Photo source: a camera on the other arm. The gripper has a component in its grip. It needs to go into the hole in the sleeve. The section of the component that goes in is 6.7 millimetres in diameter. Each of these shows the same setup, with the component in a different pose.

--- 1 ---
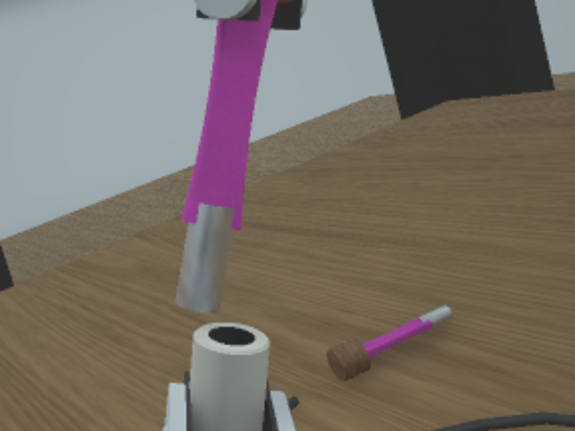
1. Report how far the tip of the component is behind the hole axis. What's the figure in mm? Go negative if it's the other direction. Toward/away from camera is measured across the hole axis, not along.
2.5
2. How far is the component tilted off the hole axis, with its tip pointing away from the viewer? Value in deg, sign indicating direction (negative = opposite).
-10
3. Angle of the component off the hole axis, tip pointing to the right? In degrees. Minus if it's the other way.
-5
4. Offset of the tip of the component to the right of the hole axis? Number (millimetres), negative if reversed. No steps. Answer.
-5.3
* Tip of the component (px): (197, 307)
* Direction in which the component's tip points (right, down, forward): [-0.17, 0.98, -0.07]

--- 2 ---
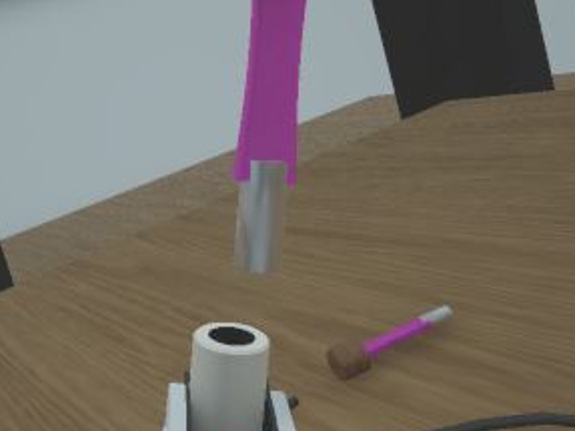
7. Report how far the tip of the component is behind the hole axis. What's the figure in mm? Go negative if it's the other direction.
-1.0
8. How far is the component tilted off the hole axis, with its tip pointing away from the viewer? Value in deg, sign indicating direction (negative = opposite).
-2
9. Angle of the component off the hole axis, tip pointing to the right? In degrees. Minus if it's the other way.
0
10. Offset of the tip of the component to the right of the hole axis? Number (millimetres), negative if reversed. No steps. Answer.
2.7
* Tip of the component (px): (256, 267)
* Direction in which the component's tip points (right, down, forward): [-0.08, 1.00, 0.06]

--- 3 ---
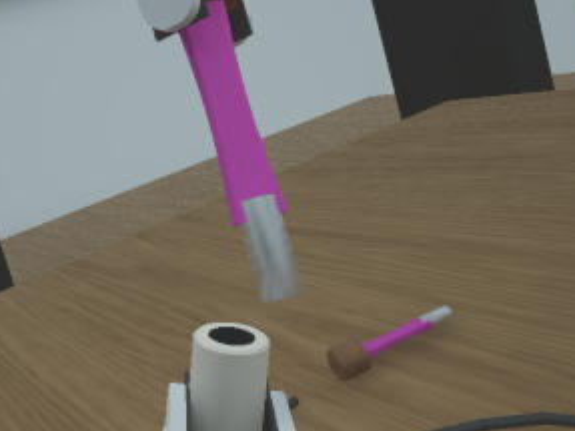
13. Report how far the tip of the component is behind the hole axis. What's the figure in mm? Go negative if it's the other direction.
6.0
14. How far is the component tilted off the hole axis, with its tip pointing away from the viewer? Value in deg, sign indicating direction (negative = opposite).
-17
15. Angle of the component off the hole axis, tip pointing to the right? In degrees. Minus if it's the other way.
22
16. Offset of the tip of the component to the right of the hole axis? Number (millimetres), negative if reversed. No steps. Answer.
7.0
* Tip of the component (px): (283, 297)
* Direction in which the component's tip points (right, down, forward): [0.26, 0.94, -0.23]

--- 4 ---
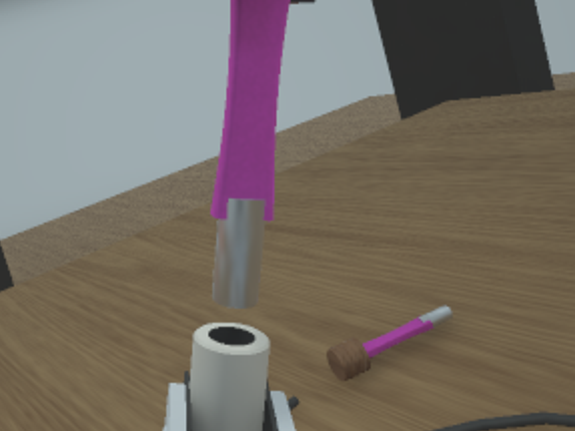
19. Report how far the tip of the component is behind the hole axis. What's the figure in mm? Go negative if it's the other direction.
0.0
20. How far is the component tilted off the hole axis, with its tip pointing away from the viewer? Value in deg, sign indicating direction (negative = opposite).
0
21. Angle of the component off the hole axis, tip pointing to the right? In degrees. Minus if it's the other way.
0
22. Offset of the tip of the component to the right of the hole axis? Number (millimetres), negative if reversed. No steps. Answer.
0.0
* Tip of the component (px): (234, 300)
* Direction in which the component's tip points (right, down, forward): [-0.07, 0.99, 0.10]

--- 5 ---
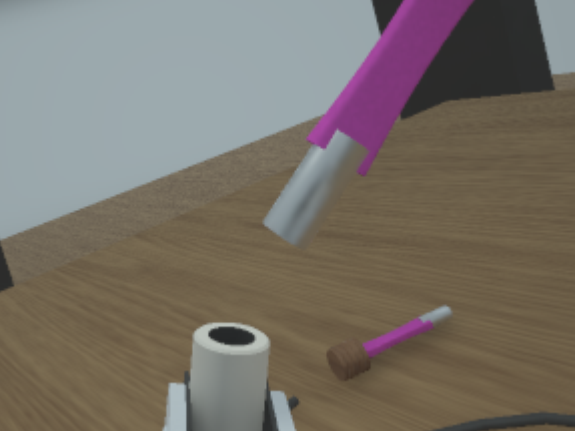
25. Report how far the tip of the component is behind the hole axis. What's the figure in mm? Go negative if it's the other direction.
-6.7
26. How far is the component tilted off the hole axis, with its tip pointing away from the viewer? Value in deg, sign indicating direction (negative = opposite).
-7
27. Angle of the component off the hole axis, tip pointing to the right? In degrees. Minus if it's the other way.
-28
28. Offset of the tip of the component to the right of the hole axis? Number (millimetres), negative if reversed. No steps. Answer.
5.9
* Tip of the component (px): (283, 236)
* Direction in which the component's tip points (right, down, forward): [-0.54, 0.84, 0.03]

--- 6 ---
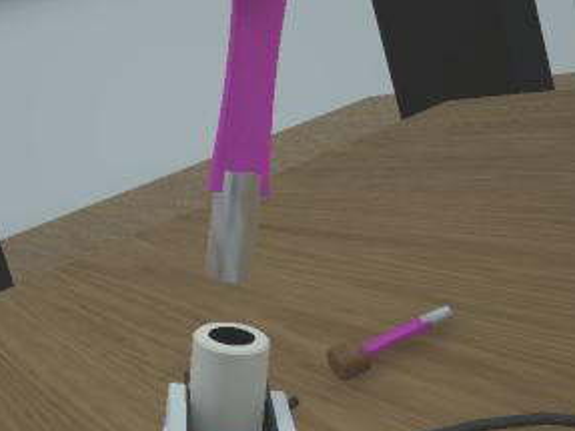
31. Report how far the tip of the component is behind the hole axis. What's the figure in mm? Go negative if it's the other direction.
0.4
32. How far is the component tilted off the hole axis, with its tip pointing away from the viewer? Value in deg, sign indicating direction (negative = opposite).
-3
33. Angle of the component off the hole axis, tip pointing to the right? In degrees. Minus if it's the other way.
-2
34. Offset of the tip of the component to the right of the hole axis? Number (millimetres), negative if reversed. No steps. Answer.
-1.2
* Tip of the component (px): (228, 276)
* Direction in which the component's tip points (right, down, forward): [-0.11, 0.99, 0.04]
